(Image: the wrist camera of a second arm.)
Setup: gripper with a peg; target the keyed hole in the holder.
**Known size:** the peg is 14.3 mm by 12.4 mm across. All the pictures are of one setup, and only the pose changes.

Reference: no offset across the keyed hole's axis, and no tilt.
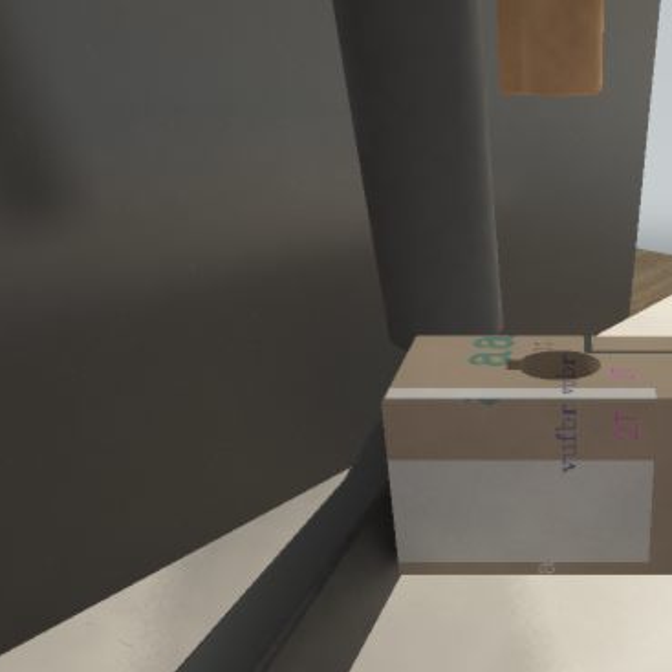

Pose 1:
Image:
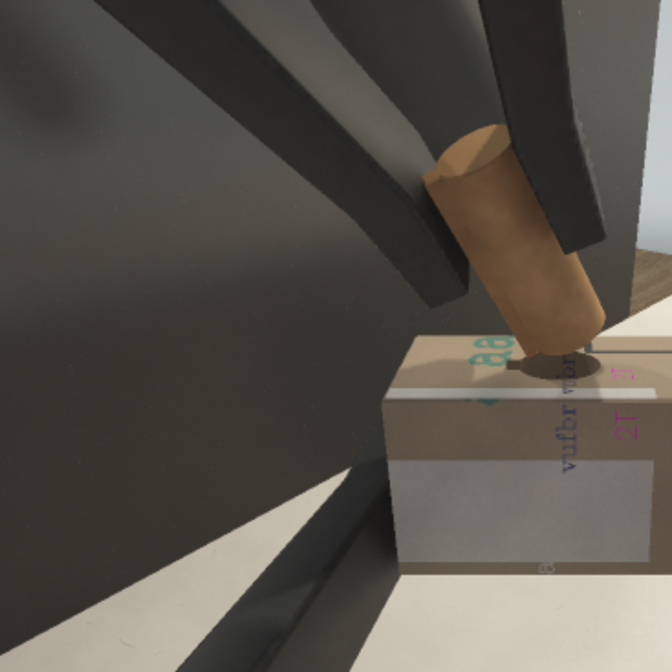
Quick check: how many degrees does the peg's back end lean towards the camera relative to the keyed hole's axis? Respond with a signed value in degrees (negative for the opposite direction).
21
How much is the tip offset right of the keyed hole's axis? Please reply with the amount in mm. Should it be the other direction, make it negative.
1.7
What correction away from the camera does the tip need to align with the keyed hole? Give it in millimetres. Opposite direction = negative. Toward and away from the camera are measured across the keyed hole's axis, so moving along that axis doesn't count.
-0.1
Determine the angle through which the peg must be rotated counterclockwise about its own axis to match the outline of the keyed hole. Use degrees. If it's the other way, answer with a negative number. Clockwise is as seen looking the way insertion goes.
-16
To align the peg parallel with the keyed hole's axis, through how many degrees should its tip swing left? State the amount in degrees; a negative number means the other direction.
23
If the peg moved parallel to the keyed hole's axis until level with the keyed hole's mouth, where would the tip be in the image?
(569, 364)

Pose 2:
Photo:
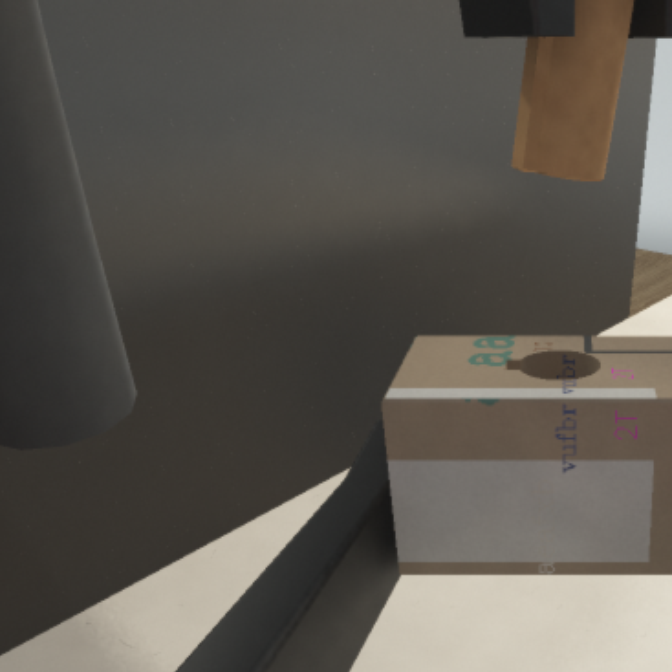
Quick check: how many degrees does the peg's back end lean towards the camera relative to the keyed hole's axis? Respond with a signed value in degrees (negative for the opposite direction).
-1
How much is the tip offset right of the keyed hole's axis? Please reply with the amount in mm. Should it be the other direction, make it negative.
0.7
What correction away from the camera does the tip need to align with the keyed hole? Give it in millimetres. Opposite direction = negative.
-2.5
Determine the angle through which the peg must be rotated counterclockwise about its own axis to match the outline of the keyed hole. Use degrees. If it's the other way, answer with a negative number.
-33
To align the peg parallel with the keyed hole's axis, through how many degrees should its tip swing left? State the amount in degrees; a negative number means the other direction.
-9
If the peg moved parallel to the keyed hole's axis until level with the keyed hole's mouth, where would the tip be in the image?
(563, 359)

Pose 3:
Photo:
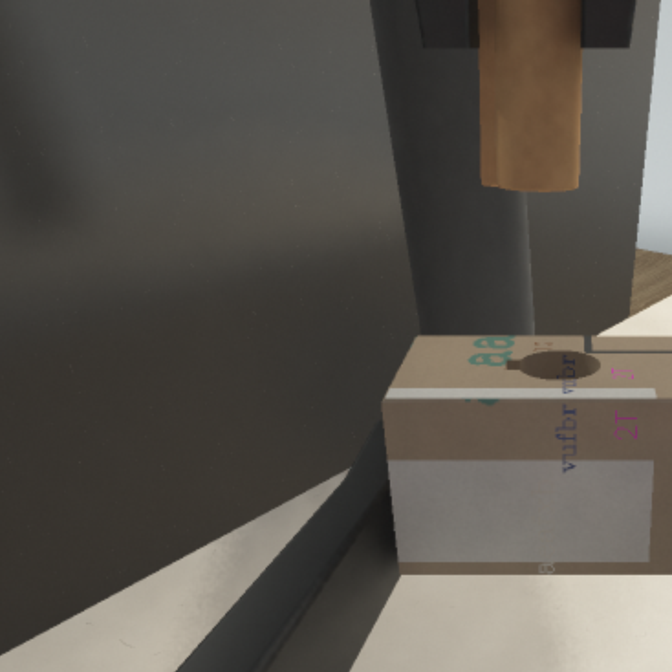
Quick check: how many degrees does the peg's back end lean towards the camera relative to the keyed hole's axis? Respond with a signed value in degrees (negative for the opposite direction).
-2
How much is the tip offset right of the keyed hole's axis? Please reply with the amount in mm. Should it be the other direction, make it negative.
-3.2
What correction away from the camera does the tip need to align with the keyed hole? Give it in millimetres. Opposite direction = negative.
-0.3
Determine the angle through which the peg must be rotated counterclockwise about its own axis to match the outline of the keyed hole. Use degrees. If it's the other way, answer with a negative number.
4
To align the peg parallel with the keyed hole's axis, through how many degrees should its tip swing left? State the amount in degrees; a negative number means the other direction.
-1
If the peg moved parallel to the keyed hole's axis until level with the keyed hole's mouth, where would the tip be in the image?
(539, 364)

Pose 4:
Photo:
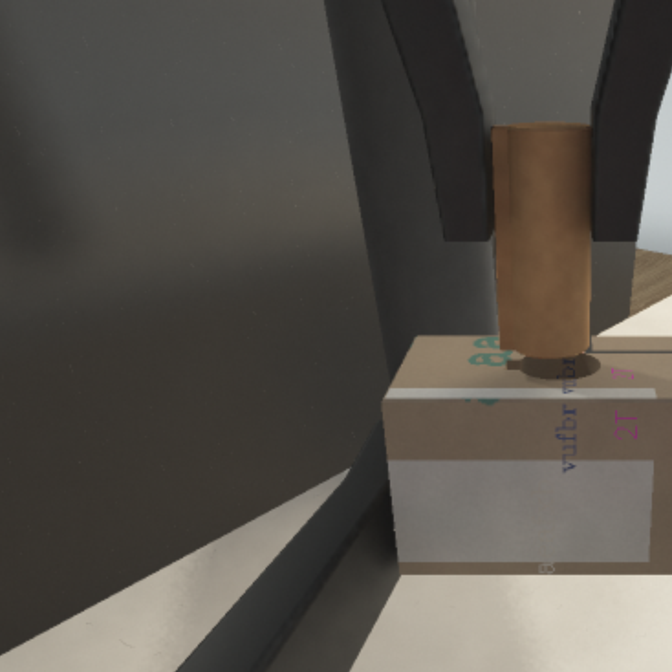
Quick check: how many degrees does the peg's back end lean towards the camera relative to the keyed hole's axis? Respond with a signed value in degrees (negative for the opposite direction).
0
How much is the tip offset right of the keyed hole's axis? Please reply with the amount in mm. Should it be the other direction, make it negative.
-1.3
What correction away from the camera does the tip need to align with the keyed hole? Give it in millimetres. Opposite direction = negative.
1.7
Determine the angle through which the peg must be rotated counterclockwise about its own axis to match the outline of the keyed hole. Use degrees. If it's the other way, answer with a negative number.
-7
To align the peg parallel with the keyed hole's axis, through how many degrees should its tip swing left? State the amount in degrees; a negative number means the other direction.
0
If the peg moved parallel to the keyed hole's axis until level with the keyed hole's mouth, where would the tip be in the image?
(551, 368)

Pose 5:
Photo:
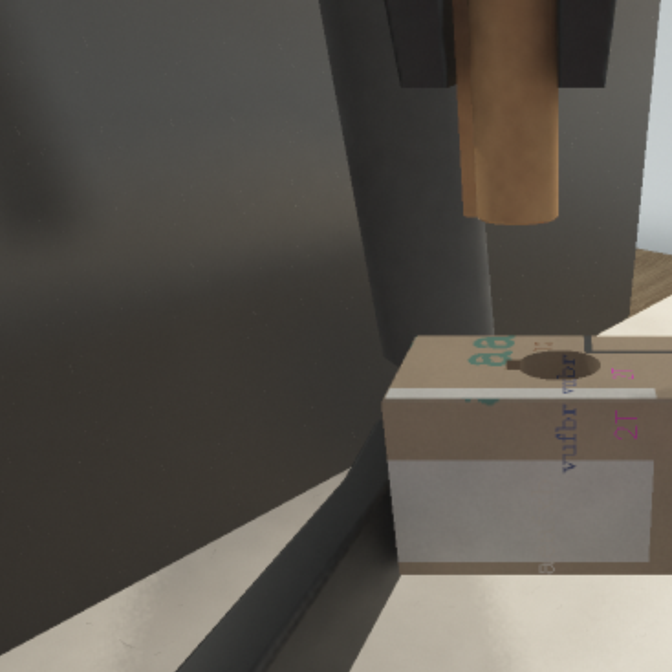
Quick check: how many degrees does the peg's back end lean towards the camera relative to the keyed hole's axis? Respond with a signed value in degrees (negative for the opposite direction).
0
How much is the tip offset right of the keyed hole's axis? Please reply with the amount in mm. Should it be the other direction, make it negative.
-6.2
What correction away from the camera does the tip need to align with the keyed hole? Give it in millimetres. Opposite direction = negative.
-1.1
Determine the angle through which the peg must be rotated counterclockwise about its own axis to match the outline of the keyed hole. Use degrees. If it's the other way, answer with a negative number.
13
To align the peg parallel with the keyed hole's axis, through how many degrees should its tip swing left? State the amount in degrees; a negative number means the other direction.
0
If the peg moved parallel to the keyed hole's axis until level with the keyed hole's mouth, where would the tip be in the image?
(521, 362)

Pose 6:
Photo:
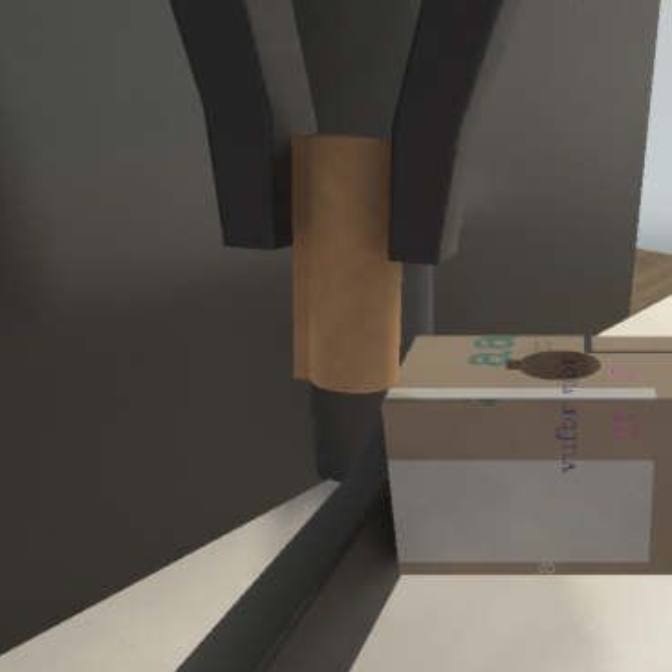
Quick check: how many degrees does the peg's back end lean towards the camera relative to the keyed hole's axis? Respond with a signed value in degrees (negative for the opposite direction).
-7
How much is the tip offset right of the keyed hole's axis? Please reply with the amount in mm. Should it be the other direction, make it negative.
-31.2
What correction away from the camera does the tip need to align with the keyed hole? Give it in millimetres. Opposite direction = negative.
11.5
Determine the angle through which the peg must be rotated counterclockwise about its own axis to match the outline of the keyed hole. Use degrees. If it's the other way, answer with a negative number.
0
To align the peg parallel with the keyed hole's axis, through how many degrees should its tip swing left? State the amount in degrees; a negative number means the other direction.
-6
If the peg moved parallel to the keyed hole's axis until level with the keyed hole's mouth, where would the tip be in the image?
(357, 403)

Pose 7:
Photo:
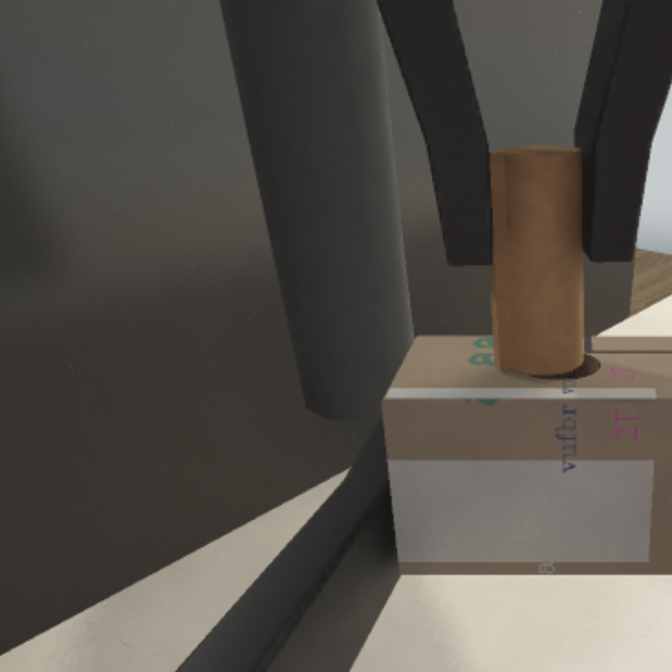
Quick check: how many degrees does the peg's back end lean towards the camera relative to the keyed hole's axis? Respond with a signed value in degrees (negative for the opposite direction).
0
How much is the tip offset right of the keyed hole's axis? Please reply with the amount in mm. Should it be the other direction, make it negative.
-2.3
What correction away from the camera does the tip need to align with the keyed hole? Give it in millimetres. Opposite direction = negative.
-0.4
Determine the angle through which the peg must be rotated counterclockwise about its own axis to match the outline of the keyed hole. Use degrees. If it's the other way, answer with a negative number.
-20
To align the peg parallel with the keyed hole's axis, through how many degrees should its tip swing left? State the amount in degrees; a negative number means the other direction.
1
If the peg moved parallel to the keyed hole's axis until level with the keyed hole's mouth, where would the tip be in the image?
(545, 363)
